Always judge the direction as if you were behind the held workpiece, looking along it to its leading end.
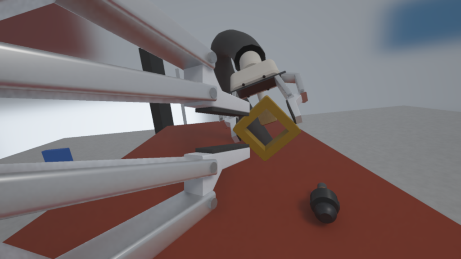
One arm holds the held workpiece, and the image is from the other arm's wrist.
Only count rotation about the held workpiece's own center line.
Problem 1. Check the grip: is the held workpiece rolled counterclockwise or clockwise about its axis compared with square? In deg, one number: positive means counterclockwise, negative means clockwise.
-25
